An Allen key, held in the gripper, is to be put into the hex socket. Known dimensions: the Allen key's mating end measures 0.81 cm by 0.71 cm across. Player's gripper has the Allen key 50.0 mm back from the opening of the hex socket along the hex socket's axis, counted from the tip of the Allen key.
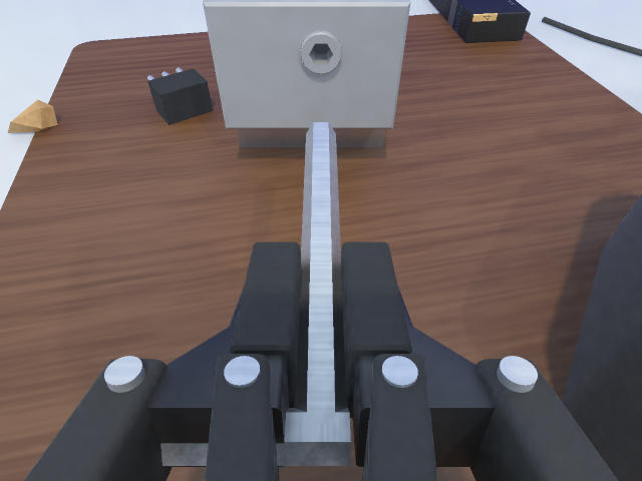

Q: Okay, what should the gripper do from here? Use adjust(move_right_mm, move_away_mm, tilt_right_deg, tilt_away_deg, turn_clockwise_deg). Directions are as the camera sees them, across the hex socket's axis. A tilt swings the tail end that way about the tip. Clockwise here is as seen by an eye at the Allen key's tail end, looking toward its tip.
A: adjust(0.0, -0.1, 0, 0, 0)
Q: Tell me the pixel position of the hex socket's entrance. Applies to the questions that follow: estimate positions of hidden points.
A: [321, 54]
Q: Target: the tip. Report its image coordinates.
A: [321, 132]
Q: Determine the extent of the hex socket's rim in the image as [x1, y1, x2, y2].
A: [309, 43, 332, 64]
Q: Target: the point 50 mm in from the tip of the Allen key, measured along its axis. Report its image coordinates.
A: [321, 274]
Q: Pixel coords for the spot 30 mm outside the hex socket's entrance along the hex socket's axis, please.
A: [321, 96]
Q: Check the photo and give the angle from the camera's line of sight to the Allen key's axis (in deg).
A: 32 degrees
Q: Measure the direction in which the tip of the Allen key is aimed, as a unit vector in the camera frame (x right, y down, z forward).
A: [0.00, -0.73, 0.69]
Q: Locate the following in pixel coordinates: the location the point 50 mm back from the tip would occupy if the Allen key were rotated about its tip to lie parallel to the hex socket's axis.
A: [321, 275]
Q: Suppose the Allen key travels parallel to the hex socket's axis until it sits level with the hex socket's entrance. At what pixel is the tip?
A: [320, 54]
